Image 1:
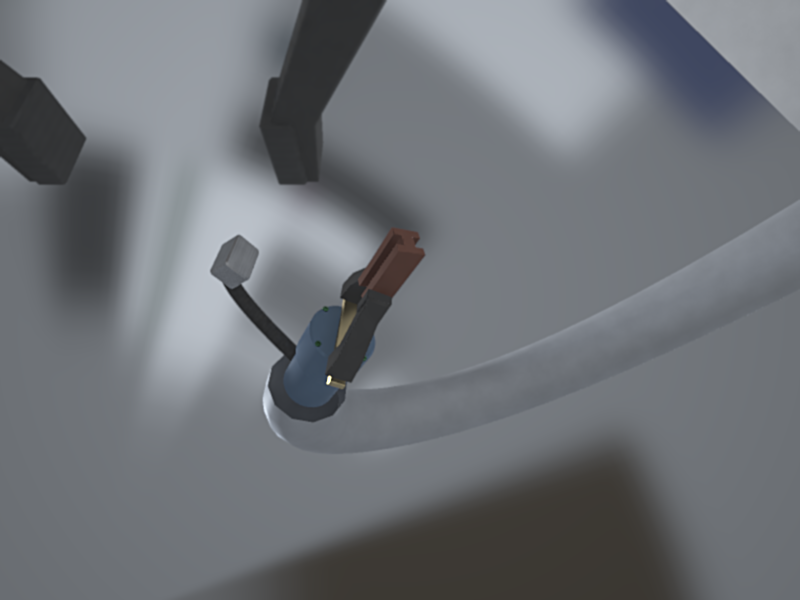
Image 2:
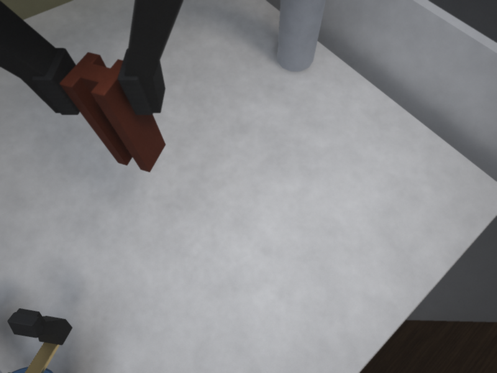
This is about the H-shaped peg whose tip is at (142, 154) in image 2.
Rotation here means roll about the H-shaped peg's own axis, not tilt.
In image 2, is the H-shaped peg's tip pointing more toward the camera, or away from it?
away

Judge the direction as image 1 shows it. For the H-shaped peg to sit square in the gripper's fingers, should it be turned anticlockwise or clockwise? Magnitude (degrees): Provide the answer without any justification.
clockwise, 18 degrees

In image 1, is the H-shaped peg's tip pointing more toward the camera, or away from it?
toward
